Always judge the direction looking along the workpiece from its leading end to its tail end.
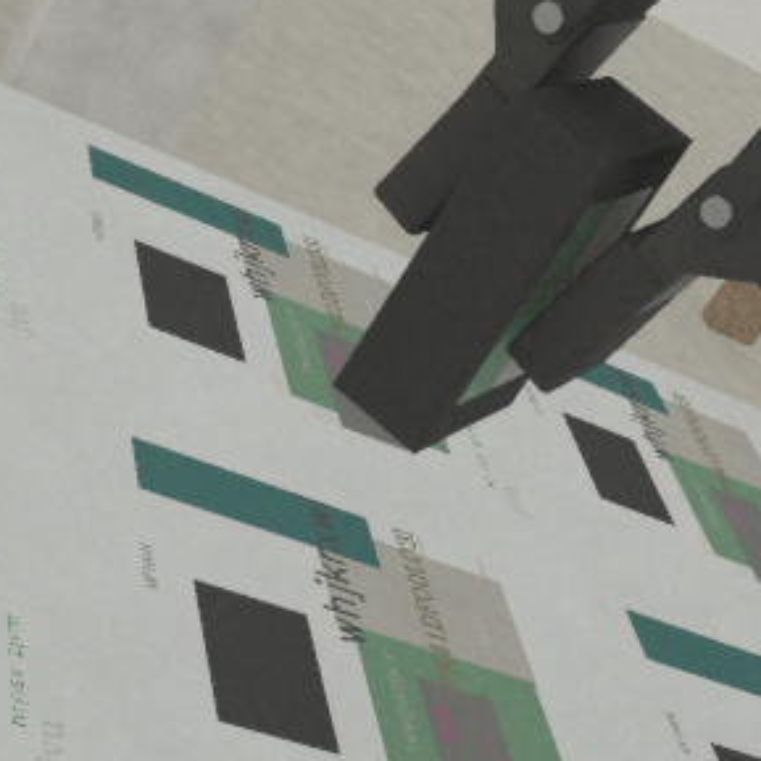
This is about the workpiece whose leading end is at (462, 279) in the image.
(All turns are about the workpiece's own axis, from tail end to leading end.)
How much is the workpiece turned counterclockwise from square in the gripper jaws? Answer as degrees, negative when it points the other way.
11
